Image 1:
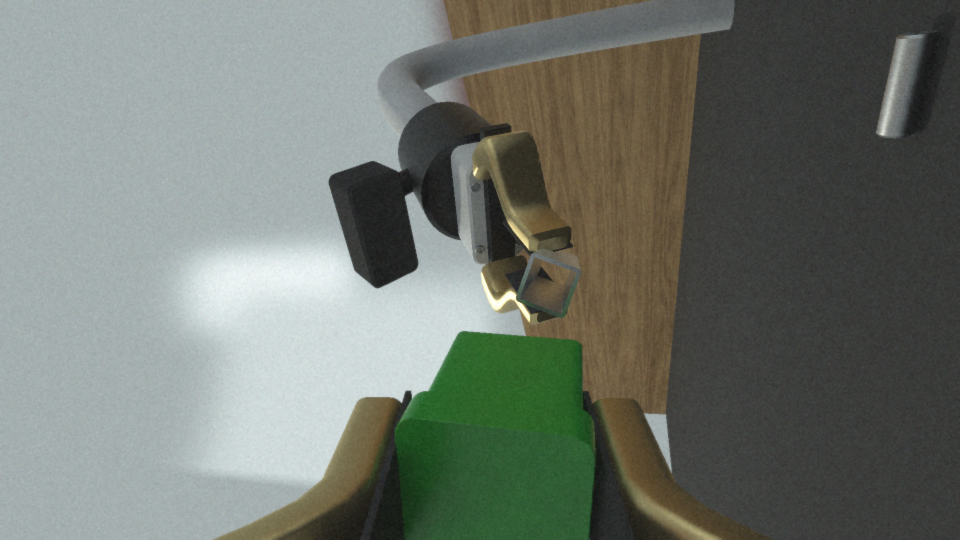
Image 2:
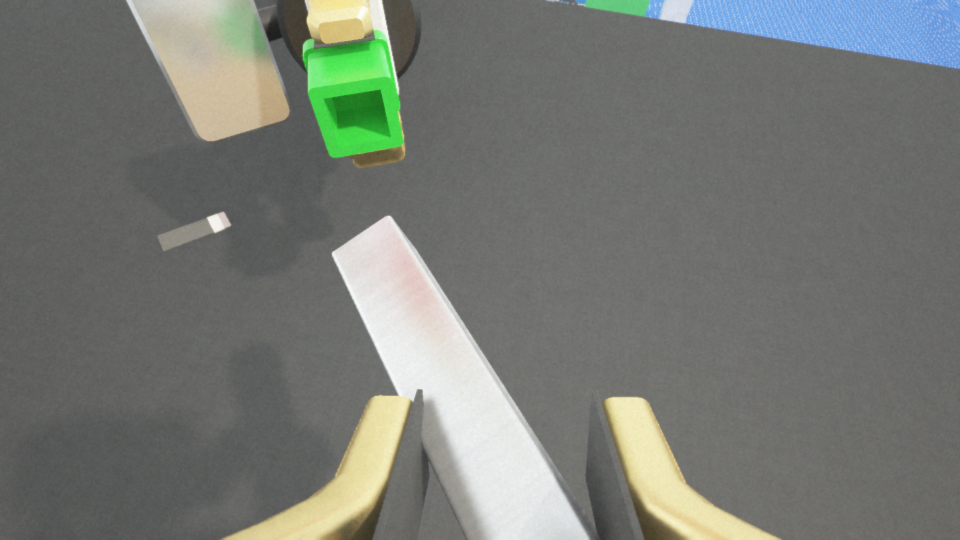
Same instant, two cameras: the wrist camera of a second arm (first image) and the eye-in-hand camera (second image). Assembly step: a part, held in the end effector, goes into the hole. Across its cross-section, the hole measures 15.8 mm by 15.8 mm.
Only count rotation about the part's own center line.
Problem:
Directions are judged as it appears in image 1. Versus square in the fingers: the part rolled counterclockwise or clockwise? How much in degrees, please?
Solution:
clockwise, 17°
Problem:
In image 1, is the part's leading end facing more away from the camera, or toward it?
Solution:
toward
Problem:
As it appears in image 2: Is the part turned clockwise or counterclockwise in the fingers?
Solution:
counterclockwise
